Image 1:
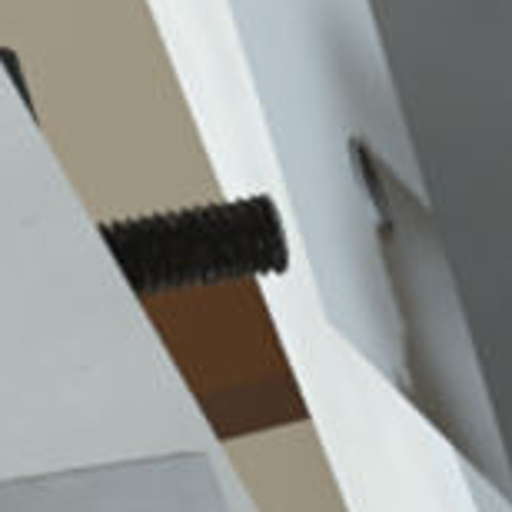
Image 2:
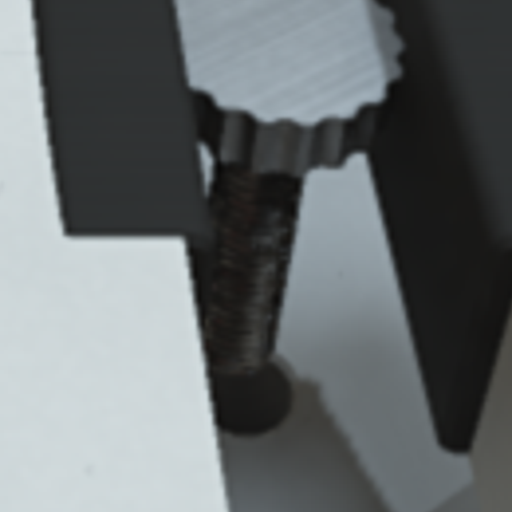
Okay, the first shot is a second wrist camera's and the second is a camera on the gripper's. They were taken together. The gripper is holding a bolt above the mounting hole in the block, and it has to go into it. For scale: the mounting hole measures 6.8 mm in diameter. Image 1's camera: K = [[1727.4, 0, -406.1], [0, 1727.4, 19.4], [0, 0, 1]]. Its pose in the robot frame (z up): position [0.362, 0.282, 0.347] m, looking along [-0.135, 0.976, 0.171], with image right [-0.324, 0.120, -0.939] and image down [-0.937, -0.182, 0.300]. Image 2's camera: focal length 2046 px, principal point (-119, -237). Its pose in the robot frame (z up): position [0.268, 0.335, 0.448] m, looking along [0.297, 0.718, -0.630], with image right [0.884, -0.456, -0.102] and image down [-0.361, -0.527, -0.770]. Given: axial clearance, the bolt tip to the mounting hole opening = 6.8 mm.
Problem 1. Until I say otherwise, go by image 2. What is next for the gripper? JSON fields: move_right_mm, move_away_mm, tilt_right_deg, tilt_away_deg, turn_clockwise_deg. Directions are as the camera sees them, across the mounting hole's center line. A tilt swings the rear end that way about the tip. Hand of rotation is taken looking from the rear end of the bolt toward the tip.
{"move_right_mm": 0.9, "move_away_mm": 0.7, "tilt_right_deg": -5, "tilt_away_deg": -3, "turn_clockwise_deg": 0}
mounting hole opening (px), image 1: (370, 189)
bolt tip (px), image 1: (276, 232)
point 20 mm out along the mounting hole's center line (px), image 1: (84, 269)
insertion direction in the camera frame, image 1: [0.94, -0.30, -0.17]
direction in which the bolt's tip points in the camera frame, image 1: [0.97, -0.20, -0.15]
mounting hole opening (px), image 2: (244, 389)
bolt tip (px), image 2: (231, 339)
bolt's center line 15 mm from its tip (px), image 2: (255, 190)
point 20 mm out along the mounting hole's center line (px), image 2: (247, 208)
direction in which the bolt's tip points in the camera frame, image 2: [0.00, 0.80, 0.60]
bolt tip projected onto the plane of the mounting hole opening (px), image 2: (230, 397)
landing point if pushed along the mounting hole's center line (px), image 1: (375, 205)
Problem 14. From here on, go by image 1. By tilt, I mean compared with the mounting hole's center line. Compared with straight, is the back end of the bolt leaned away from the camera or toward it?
Toward the camera
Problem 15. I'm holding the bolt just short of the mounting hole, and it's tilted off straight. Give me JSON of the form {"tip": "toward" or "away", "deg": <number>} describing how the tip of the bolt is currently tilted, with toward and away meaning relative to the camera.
{"tip": "away", "deg": 2.7}
